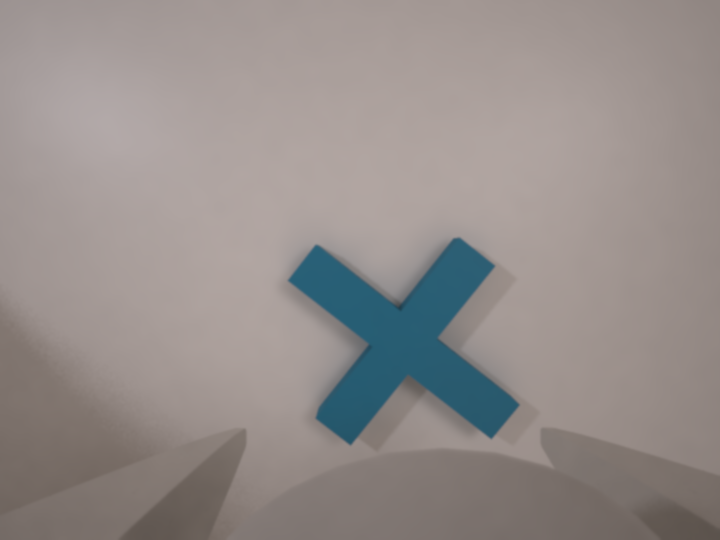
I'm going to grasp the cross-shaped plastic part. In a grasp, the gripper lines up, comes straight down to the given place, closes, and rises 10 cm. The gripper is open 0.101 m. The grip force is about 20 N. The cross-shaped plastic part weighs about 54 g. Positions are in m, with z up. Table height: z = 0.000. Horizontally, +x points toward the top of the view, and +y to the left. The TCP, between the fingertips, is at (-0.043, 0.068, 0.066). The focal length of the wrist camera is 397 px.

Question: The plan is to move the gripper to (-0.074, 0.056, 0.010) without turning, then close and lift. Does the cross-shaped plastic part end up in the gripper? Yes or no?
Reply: No
